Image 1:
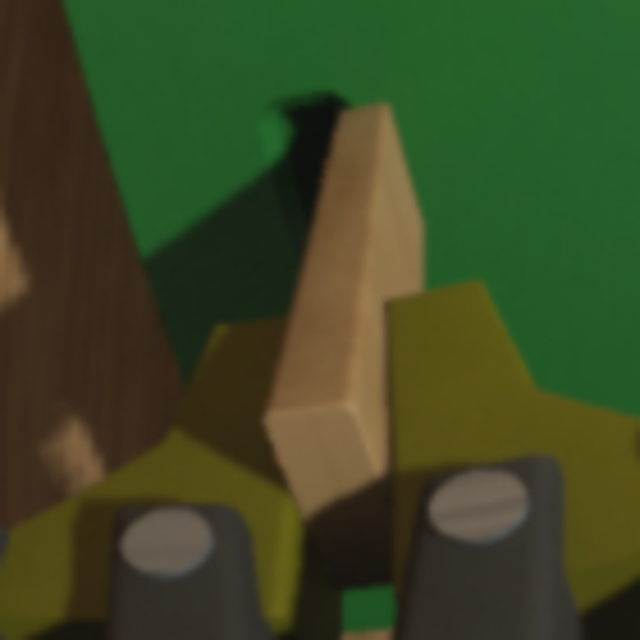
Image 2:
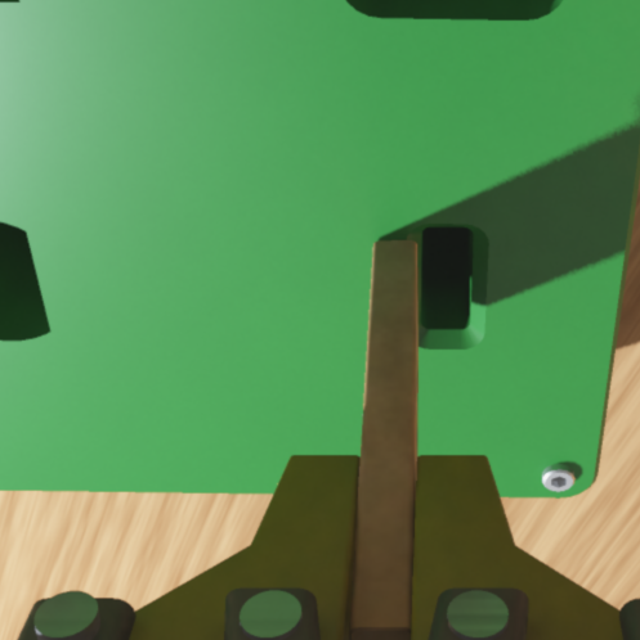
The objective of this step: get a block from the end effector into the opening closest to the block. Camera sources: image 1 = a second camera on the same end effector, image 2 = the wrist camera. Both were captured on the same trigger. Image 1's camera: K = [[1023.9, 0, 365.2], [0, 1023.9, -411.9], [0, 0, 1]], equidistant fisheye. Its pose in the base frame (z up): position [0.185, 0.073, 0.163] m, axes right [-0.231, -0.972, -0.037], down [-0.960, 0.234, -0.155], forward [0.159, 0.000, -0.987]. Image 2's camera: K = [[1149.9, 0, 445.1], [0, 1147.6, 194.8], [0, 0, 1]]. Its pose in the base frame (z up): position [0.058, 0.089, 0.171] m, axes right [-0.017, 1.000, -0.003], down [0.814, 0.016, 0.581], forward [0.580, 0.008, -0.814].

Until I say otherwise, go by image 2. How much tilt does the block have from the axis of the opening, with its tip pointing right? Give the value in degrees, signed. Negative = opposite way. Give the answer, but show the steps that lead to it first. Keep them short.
Tip at (396, 289)
30 mm back along its center line: (389, 492)
If it were straight, that would be at (385, 490)
The difference has a component of 4.9 px right
At about 10.4 px/mm, that's 4.9 / 10.4 = 0.5 mm
Its rear end leans asin(0.5 / 30) = 1° that way, so its tip points left
Answer: -1
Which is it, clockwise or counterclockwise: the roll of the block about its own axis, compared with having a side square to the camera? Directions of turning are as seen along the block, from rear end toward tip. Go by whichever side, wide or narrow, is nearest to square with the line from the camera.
Counterclockwise
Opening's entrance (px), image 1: (322, 182)
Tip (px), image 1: (381, 173)
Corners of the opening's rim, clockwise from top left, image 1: (272, 116), (333, 105), (371, 244), (312, 254)
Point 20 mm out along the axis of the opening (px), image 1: (303, 278)
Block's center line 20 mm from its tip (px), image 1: (371, 268)
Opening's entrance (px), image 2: (446, 289)
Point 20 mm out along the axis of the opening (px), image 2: (446, 414)
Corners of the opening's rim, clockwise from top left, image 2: (421, 235), (474, 236), (470, 339), (420, 338)
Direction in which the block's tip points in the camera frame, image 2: [-0.01, -0.59, 0.81]
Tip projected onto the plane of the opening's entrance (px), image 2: (396, 287)
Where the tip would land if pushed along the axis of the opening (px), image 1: (381, 172)
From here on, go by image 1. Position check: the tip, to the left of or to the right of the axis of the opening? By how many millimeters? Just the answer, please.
5.5 mm right
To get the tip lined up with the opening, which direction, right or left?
Left
